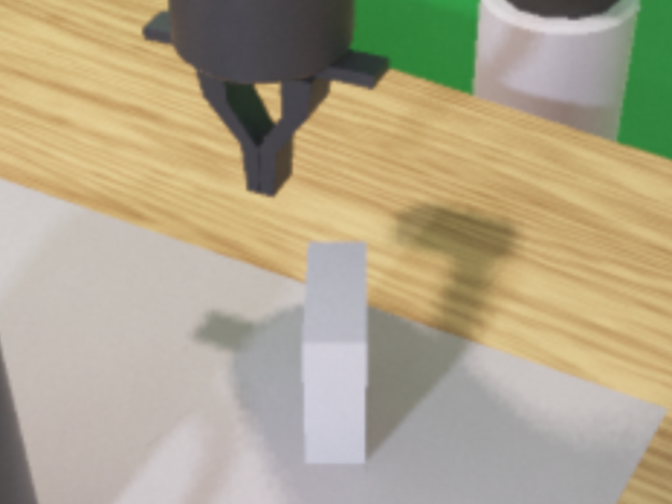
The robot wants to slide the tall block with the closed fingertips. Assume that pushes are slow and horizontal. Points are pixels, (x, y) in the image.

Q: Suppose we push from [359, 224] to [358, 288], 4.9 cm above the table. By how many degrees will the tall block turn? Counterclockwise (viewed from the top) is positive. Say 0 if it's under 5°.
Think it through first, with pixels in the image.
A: In the image, it goes mostly down.
The center of mass is at [336, 352]. Projected to the push's height, it's at [336, 318].
The push's line passes right of the center of mass.
Pushing down, right of the center of mass, turns it clockwise.
Answer: -15
